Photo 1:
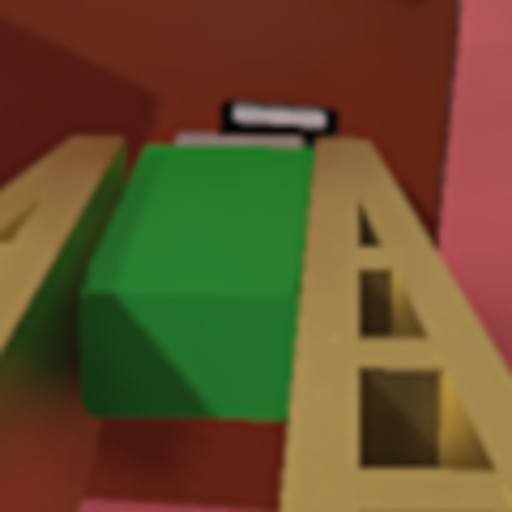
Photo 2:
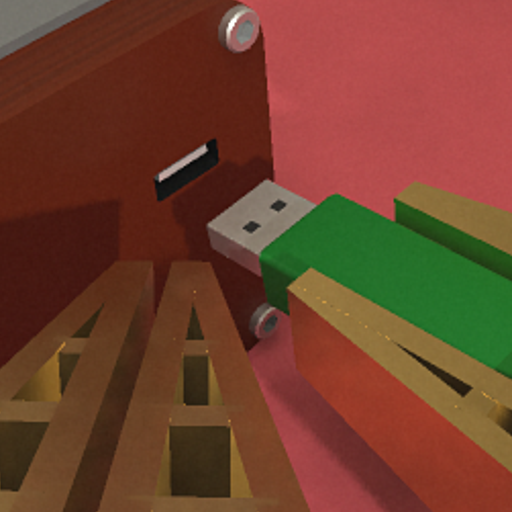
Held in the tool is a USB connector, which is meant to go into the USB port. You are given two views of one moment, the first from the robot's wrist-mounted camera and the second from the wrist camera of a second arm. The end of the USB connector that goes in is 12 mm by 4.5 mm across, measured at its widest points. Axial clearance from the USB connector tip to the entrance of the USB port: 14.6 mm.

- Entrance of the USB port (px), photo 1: [278, 127]
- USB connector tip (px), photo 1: [240, 157]
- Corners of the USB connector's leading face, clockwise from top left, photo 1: [177, 134], [302, 135], [302, 180], [178, 179]
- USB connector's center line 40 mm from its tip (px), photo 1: [201, 313]
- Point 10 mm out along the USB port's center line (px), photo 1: [273, 159]
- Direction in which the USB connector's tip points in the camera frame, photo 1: [0.00, -0.26, 0.97]
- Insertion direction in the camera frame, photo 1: [0.01, -0.32, 0.95]
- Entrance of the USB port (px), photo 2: [187, 169]
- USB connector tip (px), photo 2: [238, 212]
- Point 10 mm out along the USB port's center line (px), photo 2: [233, 197]
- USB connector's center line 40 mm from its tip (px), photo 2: [468, 339]
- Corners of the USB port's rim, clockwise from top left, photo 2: [153, 176], [216, 136], [219, 163], [157, 203]
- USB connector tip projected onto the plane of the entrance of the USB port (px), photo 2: [170, 171]
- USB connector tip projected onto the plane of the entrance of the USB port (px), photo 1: [250, 111]

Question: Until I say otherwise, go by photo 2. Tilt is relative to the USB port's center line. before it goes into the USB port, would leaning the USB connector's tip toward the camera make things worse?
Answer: no

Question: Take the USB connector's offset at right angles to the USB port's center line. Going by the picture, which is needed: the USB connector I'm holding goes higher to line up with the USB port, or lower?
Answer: higher

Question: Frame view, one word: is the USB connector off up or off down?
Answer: down

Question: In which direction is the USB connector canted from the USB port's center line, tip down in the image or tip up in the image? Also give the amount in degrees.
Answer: Down, 2.1°

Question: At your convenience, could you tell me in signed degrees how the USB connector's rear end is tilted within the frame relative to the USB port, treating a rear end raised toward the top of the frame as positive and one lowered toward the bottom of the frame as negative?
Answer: +2.1°

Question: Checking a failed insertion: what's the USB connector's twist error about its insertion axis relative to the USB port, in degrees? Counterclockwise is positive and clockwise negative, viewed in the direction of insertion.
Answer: 3.6°

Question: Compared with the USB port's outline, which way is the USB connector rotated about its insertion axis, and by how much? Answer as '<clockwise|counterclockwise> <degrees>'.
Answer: counterclockwise 3.6

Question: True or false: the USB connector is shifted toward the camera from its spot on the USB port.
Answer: True

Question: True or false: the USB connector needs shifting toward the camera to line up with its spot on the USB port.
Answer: False
